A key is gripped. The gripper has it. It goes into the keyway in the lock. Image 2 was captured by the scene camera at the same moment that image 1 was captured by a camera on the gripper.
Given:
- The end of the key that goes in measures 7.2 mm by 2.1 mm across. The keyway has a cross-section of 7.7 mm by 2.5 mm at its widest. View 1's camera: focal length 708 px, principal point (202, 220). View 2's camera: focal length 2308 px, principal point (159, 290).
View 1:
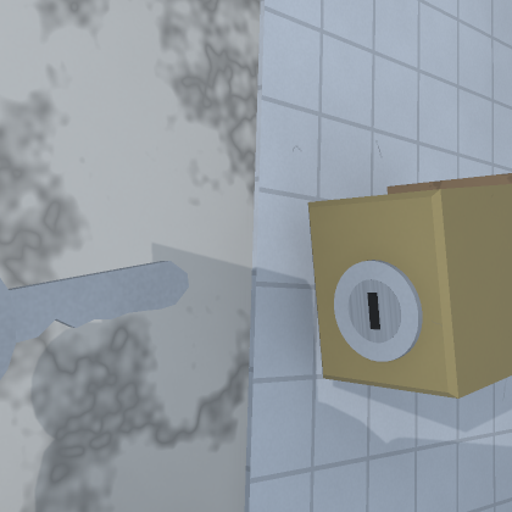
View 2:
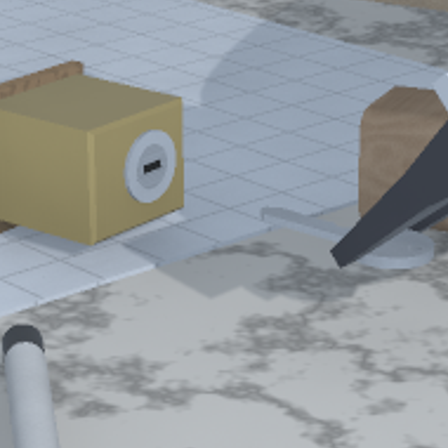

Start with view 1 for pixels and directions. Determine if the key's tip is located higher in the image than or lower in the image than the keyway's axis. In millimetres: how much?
Higher, 12.2 mm
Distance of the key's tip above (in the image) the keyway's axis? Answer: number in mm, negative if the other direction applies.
12.2
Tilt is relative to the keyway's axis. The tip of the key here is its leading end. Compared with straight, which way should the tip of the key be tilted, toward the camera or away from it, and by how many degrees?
Away from the camera, 3°
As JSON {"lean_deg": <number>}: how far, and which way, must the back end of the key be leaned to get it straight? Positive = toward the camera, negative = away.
{"lean_deg": 3}
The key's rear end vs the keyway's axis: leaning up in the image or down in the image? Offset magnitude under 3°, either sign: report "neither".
neither
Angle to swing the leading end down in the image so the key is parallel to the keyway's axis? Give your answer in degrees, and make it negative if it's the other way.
2
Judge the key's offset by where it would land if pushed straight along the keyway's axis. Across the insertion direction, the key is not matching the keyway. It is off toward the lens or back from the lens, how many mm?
Toward the lens, 3.0 mm.
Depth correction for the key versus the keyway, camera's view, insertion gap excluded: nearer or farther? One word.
farther
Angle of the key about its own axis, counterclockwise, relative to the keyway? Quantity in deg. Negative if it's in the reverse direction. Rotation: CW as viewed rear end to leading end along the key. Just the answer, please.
-1
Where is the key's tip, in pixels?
(184, 280)
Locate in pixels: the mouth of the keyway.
(373, 311)
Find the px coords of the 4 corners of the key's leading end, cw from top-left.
(179, 273), (187, 273), (189, 286), (181, 286)
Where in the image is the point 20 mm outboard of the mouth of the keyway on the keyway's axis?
(309, 327)
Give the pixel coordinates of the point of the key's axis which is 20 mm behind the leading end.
(73, 303)
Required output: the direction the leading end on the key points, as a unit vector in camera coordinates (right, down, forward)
[0.78, -0.11, 0.62]
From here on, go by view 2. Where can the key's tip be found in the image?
(262, 211)
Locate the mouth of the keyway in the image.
(152, 166)
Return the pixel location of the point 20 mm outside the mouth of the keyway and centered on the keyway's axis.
(206, 180)
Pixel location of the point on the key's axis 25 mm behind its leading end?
(340, 233)
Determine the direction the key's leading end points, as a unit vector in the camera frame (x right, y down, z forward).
[-0.79, -0.25, 0.56]
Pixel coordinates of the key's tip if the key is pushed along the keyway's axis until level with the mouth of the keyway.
(122, 175)
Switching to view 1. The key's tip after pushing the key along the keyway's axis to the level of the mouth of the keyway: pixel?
(372, 250)
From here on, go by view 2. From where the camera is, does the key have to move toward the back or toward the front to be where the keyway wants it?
back
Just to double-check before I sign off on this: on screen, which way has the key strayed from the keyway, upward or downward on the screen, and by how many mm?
Downward, 4.3 mm
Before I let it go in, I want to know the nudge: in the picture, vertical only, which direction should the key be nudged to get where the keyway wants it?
Up
